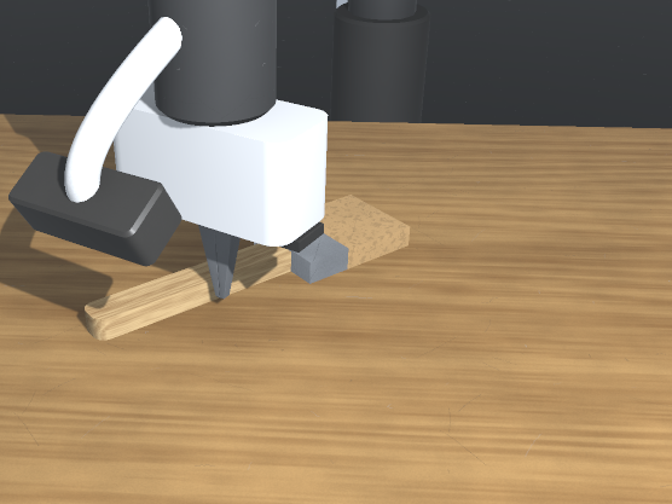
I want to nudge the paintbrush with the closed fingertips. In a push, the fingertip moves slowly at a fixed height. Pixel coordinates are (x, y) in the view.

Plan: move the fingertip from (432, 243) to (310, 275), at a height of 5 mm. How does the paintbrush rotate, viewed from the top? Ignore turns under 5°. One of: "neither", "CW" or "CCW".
neither
